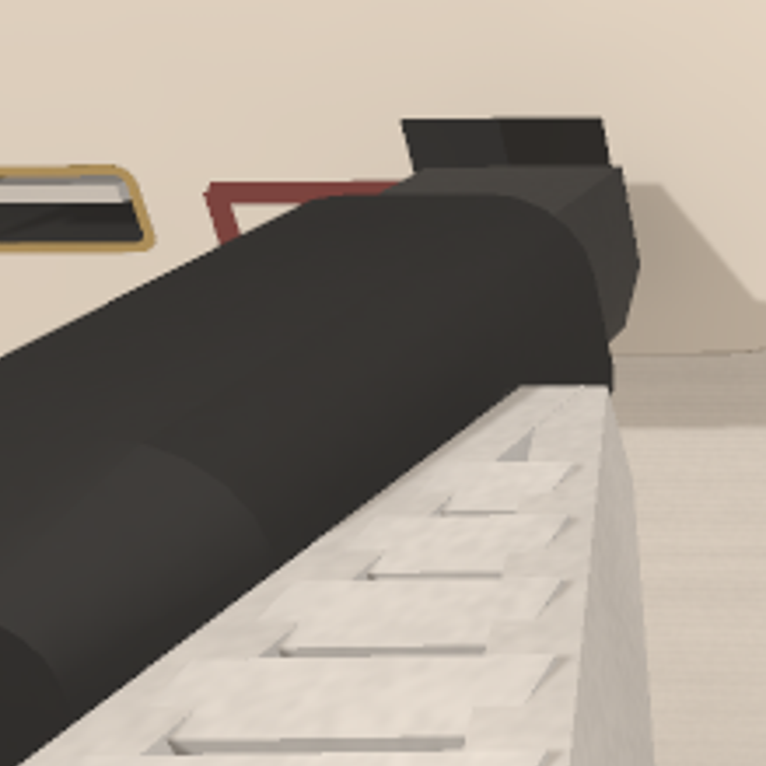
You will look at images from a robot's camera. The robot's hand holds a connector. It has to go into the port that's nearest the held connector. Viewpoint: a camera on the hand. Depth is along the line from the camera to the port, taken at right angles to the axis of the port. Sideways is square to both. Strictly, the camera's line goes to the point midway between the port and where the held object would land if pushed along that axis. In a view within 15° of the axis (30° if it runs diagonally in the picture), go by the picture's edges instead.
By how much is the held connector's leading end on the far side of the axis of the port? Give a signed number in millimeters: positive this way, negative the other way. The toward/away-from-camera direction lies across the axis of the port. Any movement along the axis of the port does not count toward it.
0

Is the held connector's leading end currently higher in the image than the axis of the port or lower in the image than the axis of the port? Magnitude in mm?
Lower, 3 mm

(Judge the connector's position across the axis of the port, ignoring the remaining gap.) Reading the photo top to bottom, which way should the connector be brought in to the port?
Toward the top

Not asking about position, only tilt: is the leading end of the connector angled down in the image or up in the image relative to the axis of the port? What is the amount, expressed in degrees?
Down, 0.2 degrees
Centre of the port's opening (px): [520, 204]
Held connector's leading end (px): [544, 248]
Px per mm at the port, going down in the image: 14.7
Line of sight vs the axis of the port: 35.8 degrees
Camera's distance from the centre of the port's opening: 10.2 cm
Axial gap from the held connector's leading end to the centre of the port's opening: 2 mm
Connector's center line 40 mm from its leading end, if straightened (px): [33, 638]
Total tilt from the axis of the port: 0.2 degrees
